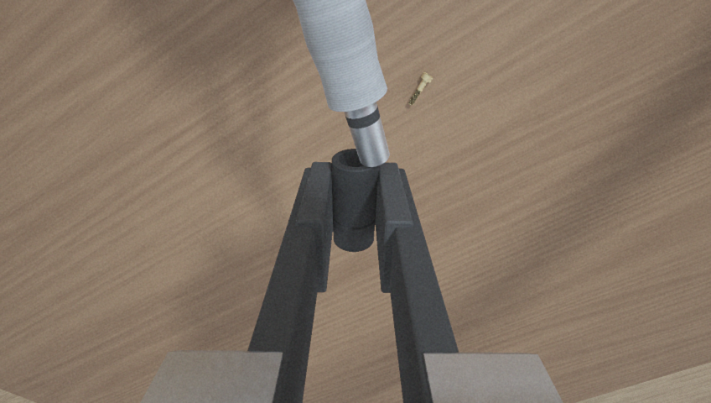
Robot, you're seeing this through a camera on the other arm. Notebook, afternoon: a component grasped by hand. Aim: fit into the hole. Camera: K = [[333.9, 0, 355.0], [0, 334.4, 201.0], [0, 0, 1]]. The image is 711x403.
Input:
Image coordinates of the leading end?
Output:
(375, 158)
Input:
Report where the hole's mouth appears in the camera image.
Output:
(355, 158)
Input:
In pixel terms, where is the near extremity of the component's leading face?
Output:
(375, 166)
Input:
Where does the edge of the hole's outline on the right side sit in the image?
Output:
(372, 159)
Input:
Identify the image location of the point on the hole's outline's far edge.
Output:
(356, 151)
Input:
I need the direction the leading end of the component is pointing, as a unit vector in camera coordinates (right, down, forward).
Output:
[0.27, 0.73, 0.63]
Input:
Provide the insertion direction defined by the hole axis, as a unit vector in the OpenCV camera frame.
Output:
[-0.02, 0.82, 0.58]
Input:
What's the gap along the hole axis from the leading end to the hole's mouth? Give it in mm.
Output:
1.4 mm
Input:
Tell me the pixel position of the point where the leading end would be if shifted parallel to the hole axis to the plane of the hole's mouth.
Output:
(374, 162)
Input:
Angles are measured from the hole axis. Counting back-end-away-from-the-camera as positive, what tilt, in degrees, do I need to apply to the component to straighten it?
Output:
6 degrees
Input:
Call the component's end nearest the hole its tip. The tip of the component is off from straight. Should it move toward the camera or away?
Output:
toward
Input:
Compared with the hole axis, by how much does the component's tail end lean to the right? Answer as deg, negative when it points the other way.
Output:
-17
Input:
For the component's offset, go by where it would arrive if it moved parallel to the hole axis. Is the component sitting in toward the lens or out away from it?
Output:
in
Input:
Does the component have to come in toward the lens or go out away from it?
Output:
out
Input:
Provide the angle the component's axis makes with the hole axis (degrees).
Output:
18°
